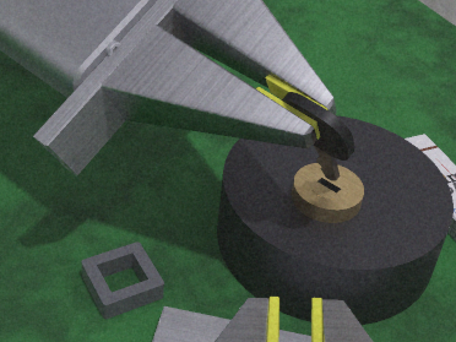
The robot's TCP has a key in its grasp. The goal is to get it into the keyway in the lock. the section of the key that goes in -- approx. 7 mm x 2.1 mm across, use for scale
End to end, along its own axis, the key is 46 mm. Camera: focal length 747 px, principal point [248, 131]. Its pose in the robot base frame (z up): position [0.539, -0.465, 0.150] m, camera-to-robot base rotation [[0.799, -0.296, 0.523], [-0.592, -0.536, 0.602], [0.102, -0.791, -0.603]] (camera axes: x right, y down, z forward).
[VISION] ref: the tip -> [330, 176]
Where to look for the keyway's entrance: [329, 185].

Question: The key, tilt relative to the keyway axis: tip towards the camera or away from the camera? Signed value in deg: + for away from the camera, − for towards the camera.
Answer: +29
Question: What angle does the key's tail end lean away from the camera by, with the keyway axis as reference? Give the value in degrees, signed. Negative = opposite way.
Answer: -29
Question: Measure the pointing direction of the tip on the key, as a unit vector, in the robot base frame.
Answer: [0.48, 0.17, -0.86]
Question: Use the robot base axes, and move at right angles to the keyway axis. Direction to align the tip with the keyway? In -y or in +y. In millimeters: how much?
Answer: +y, 0.2 mm
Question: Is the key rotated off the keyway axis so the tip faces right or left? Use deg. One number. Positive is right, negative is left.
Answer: +11
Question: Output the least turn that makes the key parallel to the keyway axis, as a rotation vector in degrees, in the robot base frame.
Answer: [-10, 29, 0]
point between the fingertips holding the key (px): [322, 124]
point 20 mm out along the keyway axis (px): [339, 136]
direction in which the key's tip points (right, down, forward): [0.20, 0.45, 0.87]
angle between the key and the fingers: 90°
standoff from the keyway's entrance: 4.2 mm
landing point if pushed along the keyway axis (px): [327, 186]
